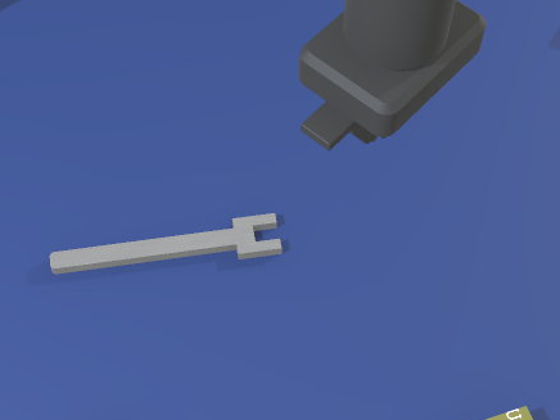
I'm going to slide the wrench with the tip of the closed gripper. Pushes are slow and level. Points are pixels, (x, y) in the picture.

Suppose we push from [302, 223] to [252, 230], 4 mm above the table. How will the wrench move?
It slides along with almost no turn.
